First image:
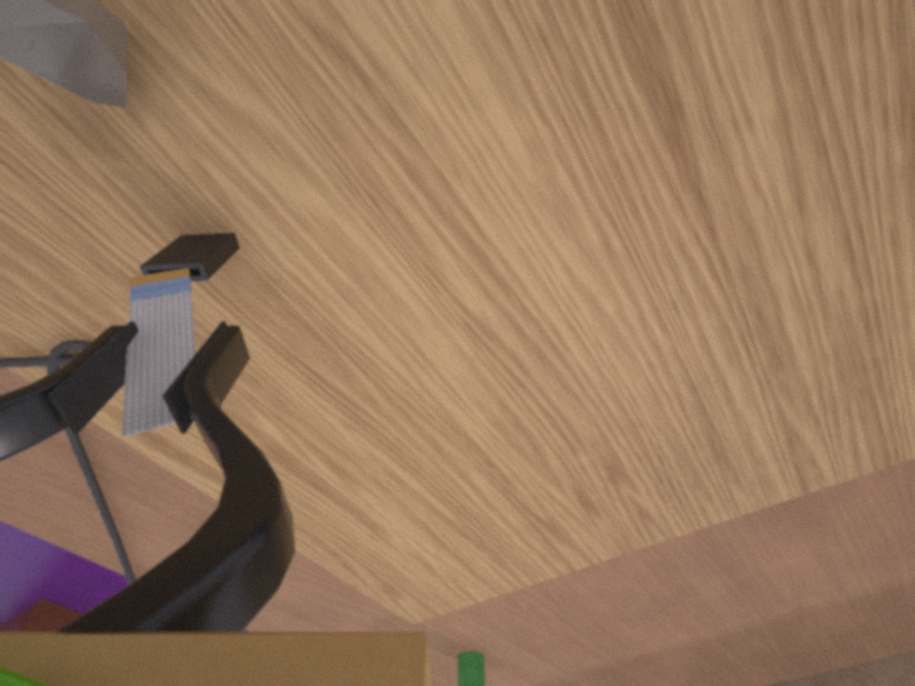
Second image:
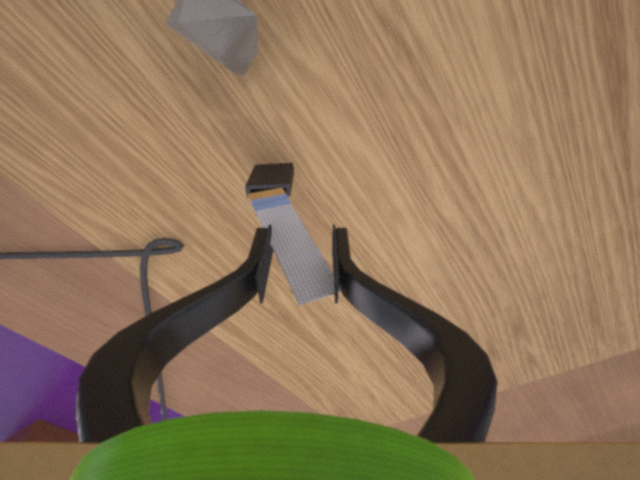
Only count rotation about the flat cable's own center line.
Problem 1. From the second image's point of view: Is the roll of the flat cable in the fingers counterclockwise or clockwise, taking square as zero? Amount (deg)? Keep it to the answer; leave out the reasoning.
Clockwise, 5 degrees
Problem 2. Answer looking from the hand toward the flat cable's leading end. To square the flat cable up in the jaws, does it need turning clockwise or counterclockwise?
Counterclockwise
